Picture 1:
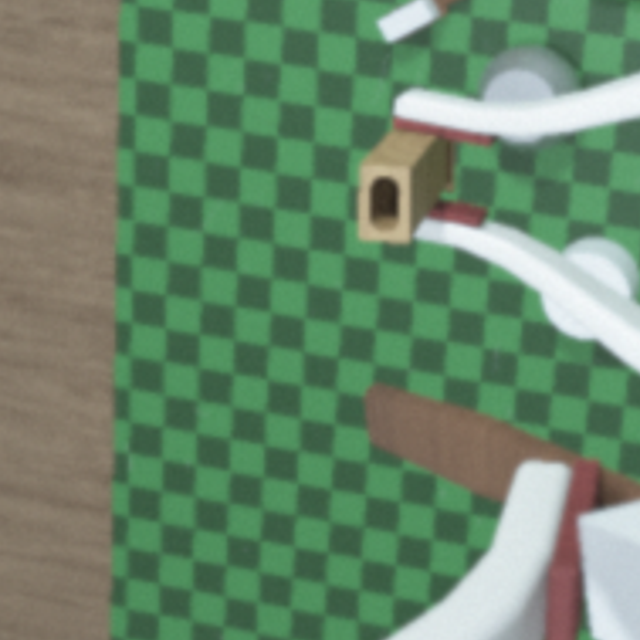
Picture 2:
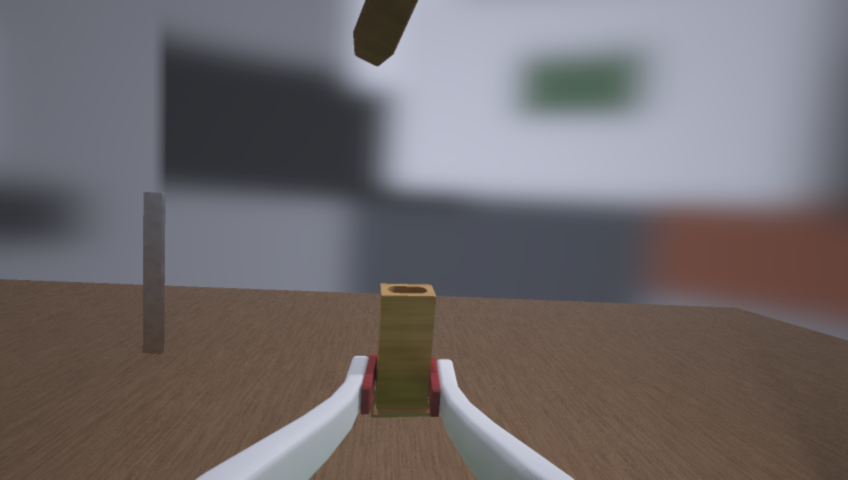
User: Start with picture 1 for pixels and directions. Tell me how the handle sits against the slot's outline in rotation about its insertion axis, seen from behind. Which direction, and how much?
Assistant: Counterclockwise, 7 degrees
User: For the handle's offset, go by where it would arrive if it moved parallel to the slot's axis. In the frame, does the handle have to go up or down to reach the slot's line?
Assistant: It has to go up in the frame.
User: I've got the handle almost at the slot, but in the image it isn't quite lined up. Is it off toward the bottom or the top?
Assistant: bottom
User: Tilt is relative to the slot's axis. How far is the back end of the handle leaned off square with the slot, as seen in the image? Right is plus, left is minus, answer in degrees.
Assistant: 27°
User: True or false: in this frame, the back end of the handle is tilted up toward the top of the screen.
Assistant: True
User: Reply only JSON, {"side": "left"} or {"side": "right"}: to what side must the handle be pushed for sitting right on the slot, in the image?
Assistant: {"side": "left"}
